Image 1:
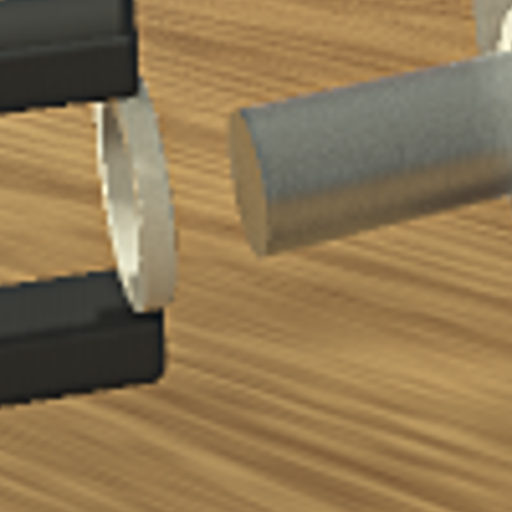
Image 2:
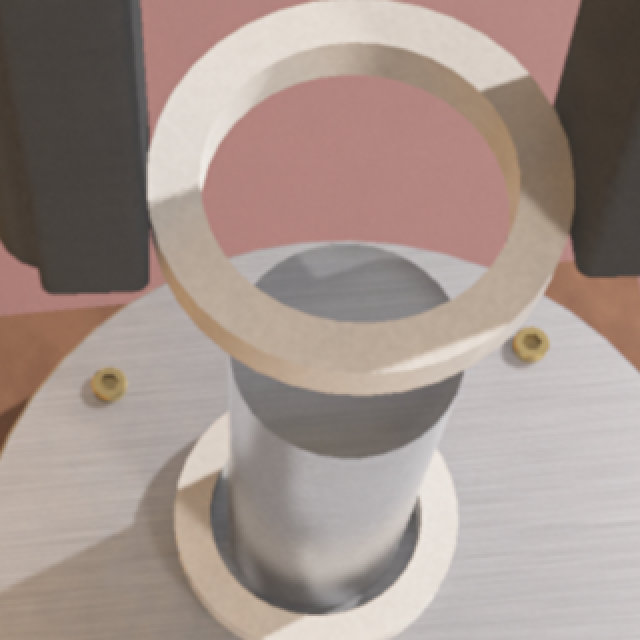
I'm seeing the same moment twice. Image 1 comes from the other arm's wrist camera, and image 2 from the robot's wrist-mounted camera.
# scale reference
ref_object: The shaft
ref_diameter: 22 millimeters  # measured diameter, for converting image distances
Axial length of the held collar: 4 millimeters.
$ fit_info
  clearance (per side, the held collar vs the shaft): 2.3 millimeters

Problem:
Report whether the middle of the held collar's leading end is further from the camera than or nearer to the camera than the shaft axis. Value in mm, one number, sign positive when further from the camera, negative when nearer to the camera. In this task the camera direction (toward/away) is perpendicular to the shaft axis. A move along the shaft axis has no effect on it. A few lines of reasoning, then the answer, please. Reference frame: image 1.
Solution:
Image 1: leading end at (150,184), shaft at (247,184)
Image 2: leading end at (354,206), shaft at (347,348)
Let g be the gap along the axis, d the offset away from image 1's camera, and s the offset downward in image 1
s ≈ -3.2 mm
In image 1 it looks 13.8 mm out along the axis: 0.98 g + 0.19 d = 13.8
In image 2 it looks -1.7 mm across the axis (right is positive): -0.64 d - 0.77 s = -1.7
Solving: g = 12.8 mm, d = 6.5 mm
=> 6.5
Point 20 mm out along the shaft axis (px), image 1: (110,216)
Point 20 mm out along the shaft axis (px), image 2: (368,239)
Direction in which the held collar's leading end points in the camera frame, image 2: [0.03, 0.28, 0.96]
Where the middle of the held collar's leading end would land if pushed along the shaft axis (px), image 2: (342,278)
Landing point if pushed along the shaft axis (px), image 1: (234,164)
